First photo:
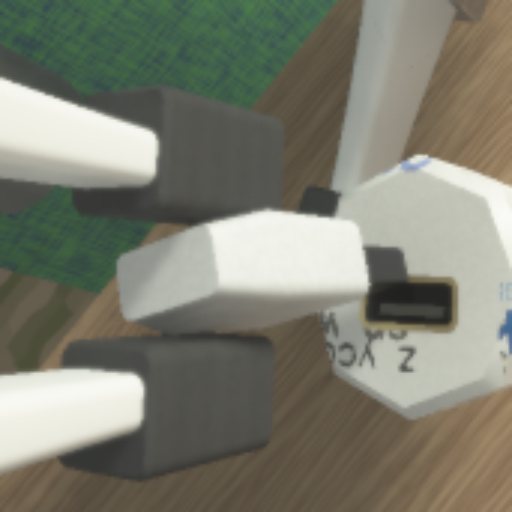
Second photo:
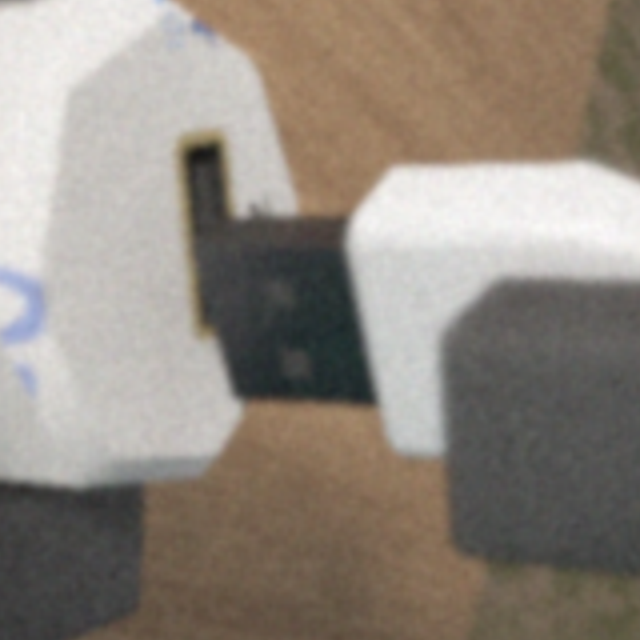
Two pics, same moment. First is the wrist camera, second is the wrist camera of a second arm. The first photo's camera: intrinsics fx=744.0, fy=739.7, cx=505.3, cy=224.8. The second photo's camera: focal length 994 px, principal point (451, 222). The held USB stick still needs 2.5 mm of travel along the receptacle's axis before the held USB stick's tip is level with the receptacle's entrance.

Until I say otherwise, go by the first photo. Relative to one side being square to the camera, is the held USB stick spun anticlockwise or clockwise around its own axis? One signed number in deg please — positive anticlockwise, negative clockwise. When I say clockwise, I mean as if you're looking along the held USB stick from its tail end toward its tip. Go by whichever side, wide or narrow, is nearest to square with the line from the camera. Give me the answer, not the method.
15.1
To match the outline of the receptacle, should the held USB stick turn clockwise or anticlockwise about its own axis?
Clockwise
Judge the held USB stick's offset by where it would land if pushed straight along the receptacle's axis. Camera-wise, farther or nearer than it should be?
Farther
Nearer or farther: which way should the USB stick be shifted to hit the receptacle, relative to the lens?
Nearer
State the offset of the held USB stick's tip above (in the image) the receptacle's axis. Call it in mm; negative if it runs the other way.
3.4
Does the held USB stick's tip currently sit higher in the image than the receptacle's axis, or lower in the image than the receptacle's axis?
Higher
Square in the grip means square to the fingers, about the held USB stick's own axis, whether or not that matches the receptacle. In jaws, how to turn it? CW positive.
+15.3°
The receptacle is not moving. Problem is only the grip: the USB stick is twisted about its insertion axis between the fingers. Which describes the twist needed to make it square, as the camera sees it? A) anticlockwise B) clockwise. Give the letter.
B
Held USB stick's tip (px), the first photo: (367, 276)
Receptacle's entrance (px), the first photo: (407, 303)
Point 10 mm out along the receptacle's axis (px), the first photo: (360, 305)
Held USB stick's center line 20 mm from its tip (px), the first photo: (253, 275)
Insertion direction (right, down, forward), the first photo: [0.42, 0.08, 0.90]
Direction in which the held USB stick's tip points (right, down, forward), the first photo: [0.42, 0.07, 0.91]
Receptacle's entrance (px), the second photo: (211, 233)
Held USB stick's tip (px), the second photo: (225, 308)
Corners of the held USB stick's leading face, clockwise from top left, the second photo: (185, 244), (219, 213), (259, 364), (230, 402)
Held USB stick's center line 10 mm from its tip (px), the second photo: (362, 312)
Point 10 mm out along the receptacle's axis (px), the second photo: (342, 233)
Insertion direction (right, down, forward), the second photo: [-0.95, 0.00, 0.31]
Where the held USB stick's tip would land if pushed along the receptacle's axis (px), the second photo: (192, 307)
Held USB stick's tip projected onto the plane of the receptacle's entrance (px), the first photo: (379, 277)
